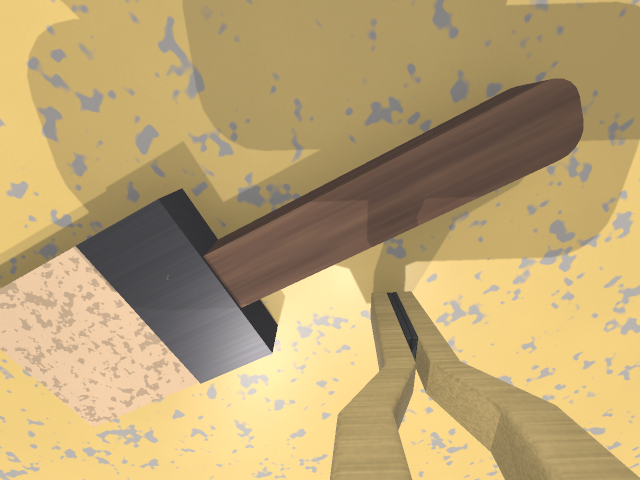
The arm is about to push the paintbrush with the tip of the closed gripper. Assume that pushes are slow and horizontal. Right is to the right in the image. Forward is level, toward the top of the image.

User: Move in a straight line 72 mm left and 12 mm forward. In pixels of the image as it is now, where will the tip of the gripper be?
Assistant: (149, 271)

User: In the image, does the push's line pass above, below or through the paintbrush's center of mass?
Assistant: Through it

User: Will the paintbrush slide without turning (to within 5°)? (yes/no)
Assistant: yes
